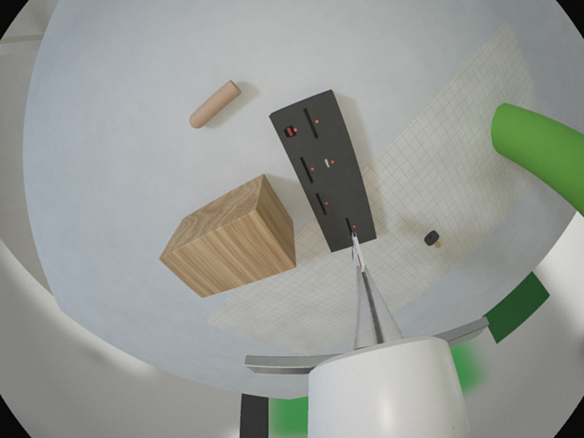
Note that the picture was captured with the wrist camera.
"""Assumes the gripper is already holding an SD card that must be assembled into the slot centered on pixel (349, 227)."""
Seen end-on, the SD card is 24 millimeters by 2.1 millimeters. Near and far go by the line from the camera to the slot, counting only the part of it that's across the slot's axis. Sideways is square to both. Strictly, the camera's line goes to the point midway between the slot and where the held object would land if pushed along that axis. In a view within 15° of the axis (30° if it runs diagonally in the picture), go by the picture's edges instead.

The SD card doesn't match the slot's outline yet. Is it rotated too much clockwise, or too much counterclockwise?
It's rotated too much clockwise.
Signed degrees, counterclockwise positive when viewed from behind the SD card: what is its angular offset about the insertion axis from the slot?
-14
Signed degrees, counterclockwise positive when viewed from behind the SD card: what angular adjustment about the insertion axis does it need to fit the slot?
+14
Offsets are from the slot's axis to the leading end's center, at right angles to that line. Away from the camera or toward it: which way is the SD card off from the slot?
toward
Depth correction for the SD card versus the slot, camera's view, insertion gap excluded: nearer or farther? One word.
farther
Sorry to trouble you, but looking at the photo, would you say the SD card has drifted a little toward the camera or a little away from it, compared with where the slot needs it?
toward
